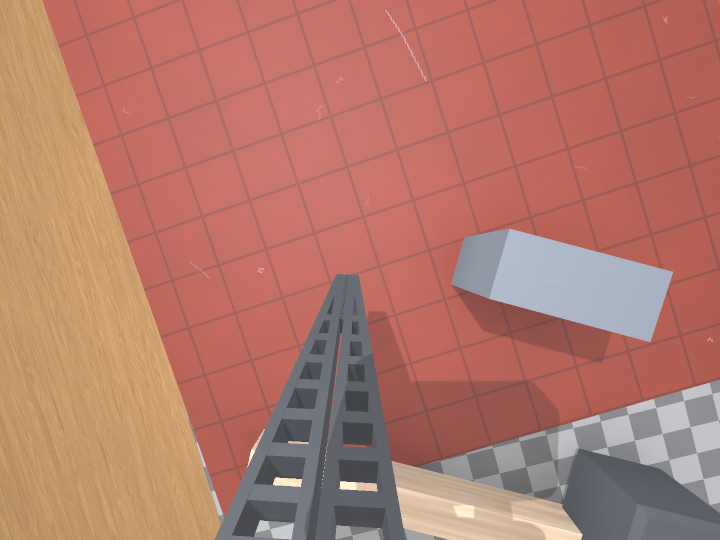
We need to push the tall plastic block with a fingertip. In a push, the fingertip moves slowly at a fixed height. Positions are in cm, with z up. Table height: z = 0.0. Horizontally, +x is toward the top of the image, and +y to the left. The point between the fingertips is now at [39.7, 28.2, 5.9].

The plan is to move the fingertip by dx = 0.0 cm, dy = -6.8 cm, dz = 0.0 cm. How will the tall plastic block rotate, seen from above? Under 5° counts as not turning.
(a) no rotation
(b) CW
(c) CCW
a

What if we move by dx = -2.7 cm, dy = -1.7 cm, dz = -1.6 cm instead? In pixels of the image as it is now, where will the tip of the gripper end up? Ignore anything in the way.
[385, 334]

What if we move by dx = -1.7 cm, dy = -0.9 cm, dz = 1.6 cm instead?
[369, 330]
